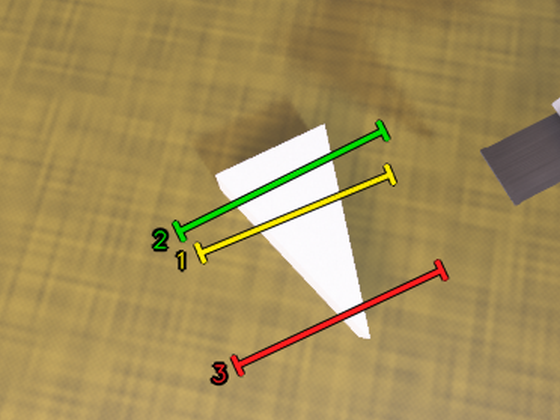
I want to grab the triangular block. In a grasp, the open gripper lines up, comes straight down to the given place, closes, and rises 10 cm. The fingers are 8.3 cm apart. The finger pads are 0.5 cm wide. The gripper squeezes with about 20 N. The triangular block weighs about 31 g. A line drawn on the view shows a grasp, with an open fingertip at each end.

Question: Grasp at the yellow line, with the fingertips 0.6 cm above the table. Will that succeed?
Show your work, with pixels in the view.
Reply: Open fingertips: (200, 253) and (390, 174)
Way in: clear.
The fingers overlap it by 1.2 cm from their tips.
Width at the pads: 3.3 cm
Once gripped, the pads press on it about 15° from head-on.
Weight: about 31 g
Center of mass: (299, 214), 0.2 cm horizontally from the middle of where it's gripped
The pads can hold that.
Answer: Yes
